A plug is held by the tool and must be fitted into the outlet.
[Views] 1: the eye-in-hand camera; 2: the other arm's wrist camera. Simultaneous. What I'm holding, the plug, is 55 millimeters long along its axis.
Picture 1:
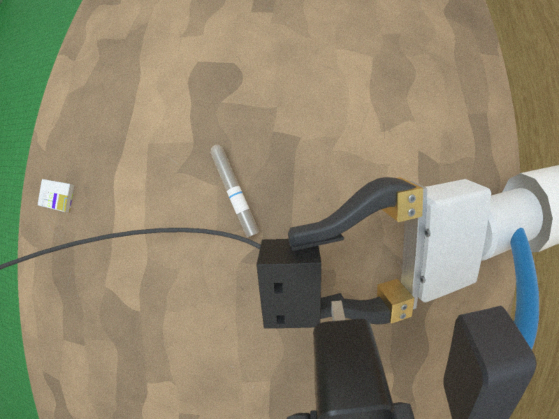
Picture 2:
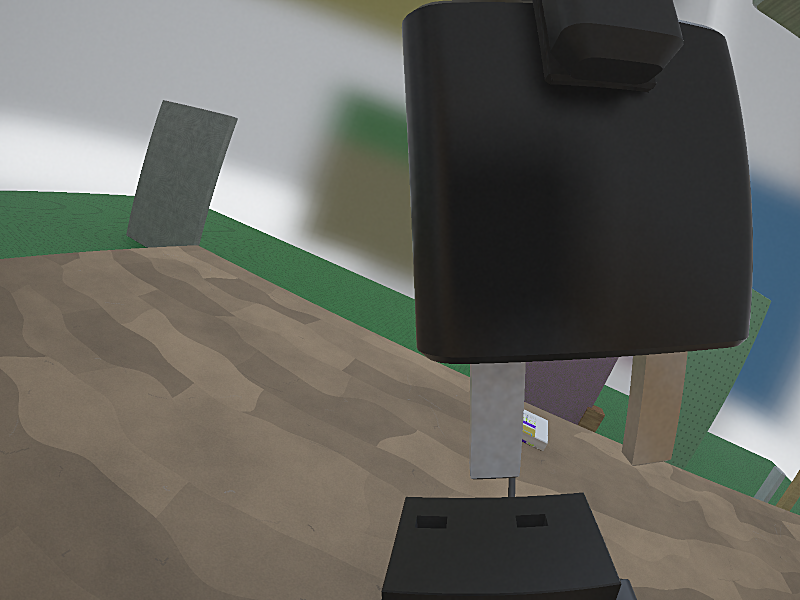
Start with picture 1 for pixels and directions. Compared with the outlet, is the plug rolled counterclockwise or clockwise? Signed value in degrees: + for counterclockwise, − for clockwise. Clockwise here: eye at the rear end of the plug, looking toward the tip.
2
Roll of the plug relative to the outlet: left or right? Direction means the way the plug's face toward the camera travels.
Left
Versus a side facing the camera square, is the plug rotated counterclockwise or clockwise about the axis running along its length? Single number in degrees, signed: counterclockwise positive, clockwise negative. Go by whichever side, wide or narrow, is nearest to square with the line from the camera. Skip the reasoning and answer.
-7
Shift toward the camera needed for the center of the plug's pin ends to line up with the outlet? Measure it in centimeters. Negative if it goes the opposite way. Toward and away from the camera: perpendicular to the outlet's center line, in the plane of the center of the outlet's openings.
-1.02
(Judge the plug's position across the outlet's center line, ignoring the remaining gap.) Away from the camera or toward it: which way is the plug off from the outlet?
toward
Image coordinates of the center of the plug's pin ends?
(335, 325)
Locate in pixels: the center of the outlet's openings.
(279, 304)
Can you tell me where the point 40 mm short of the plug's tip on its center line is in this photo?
(347, 402)
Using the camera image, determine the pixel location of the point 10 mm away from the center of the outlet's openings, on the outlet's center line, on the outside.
(278, 316)
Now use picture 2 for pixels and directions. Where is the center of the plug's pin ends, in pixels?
(573, 467)
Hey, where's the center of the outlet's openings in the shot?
(481, 522)
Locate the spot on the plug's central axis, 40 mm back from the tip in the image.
(580, 154)
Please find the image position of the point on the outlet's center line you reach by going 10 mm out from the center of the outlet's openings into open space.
(483, 485)
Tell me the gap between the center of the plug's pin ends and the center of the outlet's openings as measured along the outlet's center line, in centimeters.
2.94 cm
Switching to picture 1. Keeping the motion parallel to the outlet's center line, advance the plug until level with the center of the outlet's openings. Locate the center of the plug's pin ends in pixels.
(329, 286)
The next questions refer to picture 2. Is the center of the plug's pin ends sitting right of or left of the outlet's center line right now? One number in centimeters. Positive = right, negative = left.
1.46
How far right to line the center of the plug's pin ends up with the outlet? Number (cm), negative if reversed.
-1.46
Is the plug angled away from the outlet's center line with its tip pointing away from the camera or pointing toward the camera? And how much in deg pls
0°
